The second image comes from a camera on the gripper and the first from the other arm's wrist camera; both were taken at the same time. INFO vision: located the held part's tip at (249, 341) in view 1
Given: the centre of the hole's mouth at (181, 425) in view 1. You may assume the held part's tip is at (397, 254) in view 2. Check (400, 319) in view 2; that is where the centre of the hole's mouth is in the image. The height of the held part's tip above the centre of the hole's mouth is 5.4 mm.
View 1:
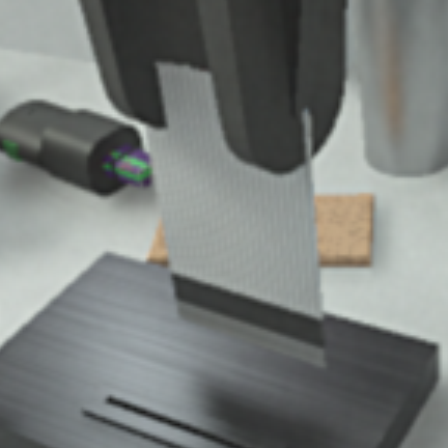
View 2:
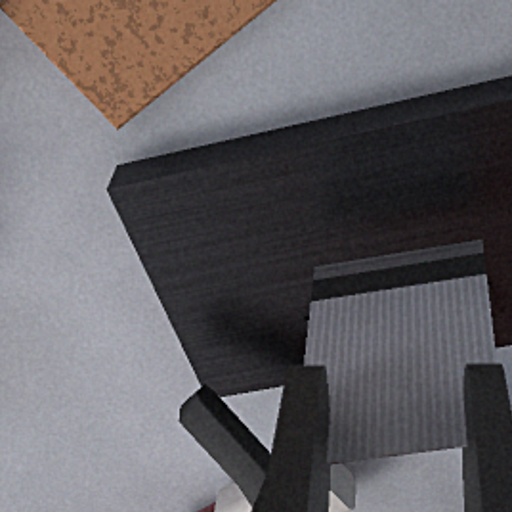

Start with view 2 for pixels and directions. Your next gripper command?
Roll the held part 2.3 degrees counterclockwise, as seen from its back end. Shift the held part 17.3 mm away from the camera. Then push it straight in.
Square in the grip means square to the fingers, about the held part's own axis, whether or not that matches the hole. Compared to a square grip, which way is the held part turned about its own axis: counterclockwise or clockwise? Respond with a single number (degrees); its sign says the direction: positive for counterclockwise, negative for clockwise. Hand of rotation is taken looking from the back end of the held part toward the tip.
9.9
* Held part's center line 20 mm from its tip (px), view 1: (237, 241)
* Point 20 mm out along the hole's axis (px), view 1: (161, 328)
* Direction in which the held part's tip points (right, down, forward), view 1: [0.09, 0.80, 0.59]
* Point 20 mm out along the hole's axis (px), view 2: (400, 390)
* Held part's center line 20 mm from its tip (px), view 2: (397, 326)
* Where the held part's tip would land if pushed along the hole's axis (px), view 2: (397, 237)
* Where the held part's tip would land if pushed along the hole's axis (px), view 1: (252, 365)
